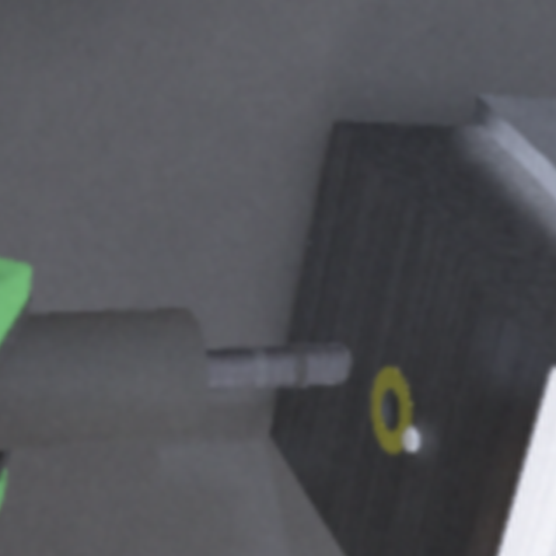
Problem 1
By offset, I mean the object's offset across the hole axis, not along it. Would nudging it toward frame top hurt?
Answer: Yes
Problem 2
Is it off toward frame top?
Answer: Yes
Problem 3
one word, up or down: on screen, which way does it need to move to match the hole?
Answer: down
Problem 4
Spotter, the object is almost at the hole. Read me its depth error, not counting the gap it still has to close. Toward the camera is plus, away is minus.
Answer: +5 mm
